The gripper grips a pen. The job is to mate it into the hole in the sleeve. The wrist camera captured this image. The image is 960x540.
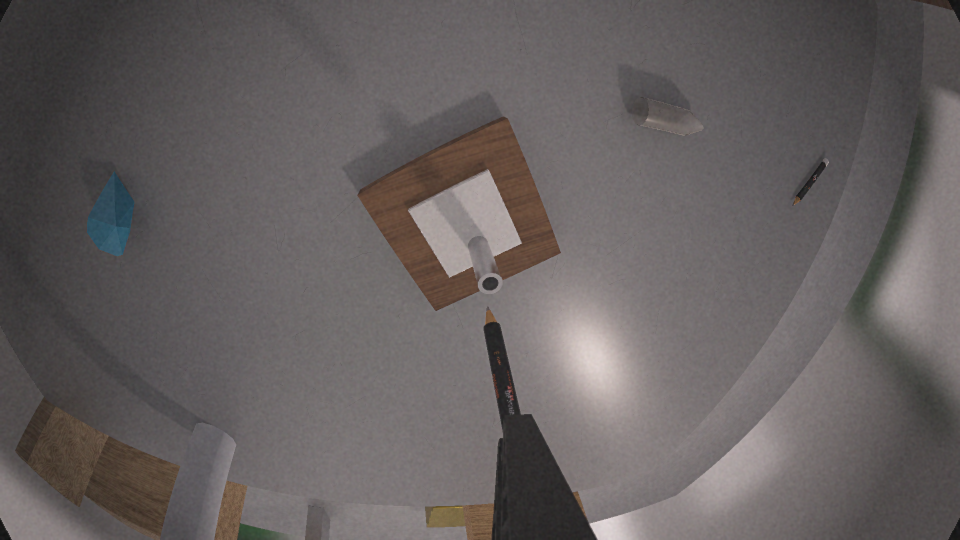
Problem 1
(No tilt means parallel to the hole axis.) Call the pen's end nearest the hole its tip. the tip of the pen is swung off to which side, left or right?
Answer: right
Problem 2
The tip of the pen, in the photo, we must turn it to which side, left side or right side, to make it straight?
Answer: left
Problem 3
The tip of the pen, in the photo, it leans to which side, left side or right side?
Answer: right
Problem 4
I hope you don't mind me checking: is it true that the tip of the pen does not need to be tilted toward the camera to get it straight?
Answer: Yes
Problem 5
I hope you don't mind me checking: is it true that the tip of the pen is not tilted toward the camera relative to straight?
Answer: No
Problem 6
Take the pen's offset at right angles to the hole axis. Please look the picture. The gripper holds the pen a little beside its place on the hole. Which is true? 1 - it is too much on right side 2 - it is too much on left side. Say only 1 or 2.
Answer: 2
